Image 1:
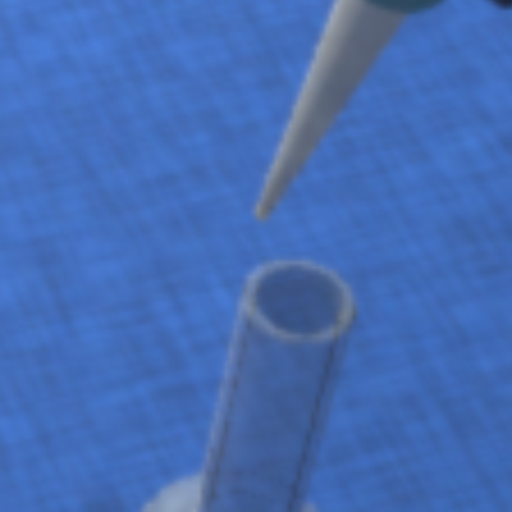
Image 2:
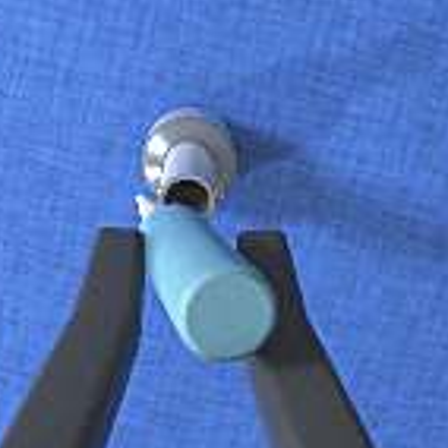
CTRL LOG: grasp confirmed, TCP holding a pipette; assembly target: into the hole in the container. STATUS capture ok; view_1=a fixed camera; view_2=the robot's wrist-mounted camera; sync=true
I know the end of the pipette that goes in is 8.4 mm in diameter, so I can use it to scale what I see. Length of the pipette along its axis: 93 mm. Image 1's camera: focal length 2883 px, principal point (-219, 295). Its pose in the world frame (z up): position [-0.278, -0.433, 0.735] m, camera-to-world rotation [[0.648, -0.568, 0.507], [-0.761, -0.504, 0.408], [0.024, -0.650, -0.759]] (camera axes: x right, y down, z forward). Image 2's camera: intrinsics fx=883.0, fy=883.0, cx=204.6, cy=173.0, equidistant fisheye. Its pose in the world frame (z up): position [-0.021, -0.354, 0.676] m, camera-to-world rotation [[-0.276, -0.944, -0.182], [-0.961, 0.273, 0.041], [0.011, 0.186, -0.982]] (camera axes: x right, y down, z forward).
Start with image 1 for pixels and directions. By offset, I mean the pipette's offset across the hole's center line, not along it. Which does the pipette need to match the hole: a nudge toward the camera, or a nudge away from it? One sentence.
It needs a nudge toward the camera.

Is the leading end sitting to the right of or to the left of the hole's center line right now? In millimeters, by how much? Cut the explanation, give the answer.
Left, 6.8 mm

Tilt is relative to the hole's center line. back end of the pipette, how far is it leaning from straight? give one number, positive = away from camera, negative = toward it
-4.6°

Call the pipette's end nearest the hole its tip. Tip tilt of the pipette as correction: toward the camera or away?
As correction, the tip should be tilted 4.6° toward the camera.
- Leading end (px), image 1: (261, 214)
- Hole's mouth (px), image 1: (300, 300)
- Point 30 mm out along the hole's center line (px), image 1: (343, 125)
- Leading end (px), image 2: (140, 197)
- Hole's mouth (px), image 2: (187, 202)
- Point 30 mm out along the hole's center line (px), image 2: (185, 234)
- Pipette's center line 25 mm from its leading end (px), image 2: (155, 217)
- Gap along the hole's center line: 4.1 mm
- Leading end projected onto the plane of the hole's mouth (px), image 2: (141, 193)
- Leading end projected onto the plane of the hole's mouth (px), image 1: (256, 237)
